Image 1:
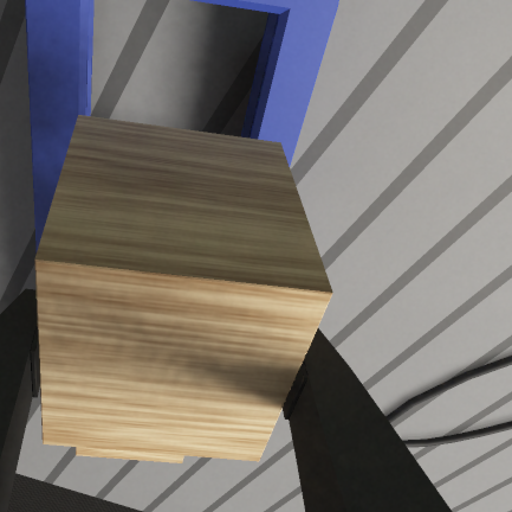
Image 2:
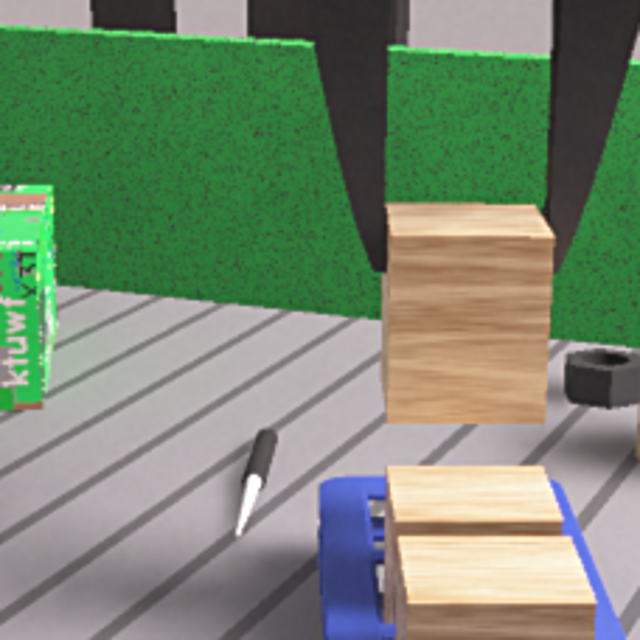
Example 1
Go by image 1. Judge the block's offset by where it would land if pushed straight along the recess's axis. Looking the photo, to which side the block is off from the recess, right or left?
Left
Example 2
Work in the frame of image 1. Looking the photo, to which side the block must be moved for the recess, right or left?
Right
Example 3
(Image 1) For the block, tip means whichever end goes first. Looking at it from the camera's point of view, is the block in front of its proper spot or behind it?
behind
